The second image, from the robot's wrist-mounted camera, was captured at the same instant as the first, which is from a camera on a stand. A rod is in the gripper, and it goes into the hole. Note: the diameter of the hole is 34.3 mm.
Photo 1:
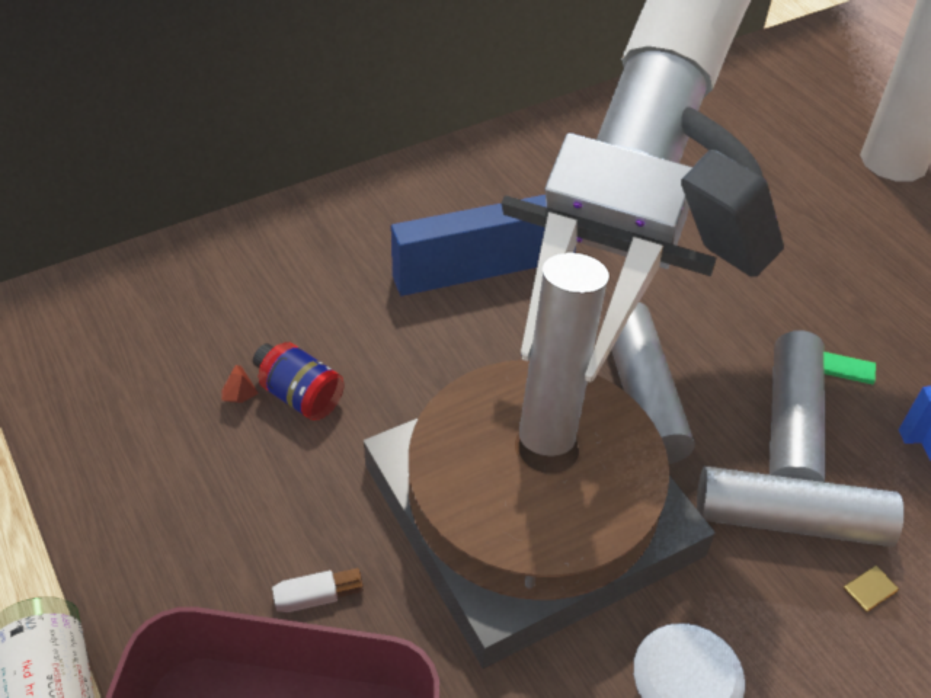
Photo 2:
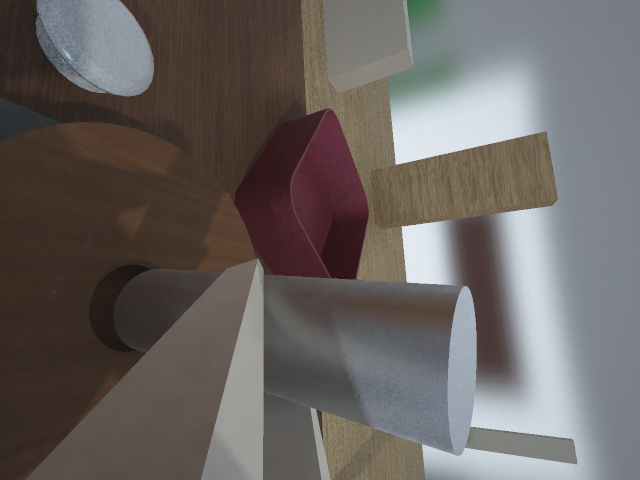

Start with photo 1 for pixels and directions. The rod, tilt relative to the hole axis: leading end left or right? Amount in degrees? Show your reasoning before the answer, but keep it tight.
Leading end at x=547, y=435
50 mm back along its center line: x=559, y=366
If it were straight, that would be at x=556, y=377
The difference has a component of 1.5 px right
At about 1.93 px/mm, that's 1.5 / 1.93 = 0.8 mm
Its rear end leans asin(0.8 / 50) = 1° that way, so its leading end points left
=> 1° left
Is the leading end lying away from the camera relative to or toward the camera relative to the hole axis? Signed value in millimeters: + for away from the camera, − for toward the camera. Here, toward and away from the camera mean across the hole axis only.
+0.1
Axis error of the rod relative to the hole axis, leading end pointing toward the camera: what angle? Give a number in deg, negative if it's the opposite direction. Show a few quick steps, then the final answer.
Leading end at x=547, y=435
50 mm back along its center line: x=559, y=366
If it were straight, that would be at x=556, y=377
The difference has a component of 12.3 px away from the camera
At about 1.46 px/mm, that's 12.3 / 1.46 = 8.4 mm
Its rear end leans asin(8.4 / 50) = 10° that way, so its leading end points toward the camera
=> +10
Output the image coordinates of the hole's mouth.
x=548, y=447
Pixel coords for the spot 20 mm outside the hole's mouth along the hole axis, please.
x=552, y=425
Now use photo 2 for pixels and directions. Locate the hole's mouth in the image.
x=136, y=307
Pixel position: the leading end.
x=156, y=309
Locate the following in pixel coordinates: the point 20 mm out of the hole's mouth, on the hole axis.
x=171, y=305
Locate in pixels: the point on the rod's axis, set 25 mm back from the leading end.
x=197, y=316
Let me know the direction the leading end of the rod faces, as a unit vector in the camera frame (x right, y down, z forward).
[-0.83, 0.01, 0.56]
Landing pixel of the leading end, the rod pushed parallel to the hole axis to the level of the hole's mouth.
x=139, y=310
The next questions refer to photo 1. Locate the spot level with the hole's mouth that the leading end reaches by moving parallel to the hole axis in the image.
x=545, y=446
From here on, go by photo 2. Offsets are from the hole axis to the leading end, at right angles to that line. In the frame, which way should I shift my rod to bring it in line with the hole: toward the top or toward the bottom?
top
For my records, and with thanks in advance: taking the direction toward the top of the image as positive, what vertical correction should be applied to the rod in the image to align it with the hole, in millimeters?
+1.3 mm
